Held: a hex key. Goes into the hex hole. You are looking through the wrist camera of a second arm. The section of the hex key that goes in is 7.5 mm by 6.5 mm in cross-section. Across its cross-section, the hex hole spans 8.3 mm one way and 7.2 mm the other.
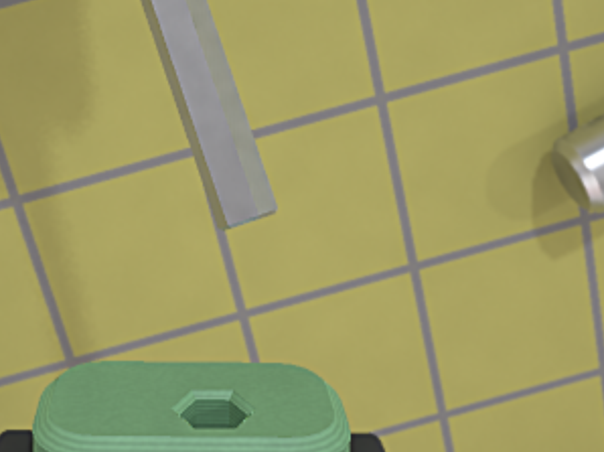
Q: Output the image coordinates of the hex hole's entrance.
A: (213, 408)
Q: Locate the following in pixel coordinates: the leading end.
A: (249, 222)
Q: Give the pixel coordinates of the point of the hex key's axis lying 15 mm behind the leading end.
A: (207, 101)
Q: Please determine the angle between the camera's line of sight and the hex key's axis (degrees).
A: 89.2
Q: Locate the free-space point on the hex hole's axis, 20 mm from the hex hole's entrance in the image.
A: (218, 253)
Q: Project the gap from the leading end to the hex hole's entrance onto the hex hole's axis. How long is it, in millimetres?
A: 22.7 mm
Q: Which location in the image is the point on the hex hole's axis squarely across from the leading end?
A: (218, 232)
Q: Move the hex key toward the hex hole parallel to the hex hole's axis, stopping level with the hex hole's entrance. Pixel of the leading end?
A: (242, 394)
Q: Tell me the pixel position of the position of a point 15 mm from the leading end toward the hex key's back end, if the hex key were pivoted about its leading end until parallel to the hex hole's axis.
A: (253, 95)
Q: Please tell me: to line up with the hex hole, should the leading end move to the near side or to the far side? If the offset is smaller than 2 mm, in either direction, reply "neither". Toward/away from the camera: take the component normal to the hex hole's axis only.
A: near side
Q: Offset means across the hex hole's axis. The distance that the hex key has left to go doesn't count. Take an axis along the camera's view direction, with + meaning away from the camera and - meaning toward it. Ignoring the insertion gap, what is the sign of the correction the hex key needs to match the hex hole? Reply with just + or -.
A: -
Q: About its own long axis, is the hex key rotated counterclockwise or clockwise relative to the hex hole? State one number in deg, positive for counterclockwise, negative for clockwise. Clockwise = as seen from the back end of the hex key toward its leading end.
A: -10.9
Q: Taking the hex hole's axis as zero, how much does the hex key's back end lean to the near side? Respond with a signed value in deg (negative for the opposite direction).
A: -18.9
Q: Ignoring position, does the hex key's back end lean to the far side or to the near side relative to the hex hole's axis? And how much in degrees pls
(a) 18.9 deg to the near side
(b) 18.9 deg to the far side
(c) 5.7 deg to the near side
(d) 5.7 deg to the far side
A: b
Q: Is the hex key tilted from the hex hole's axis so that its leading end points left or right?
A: right
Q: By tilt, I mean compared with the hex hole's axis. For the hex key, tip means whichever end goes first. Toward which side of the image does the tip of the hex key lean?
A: Right
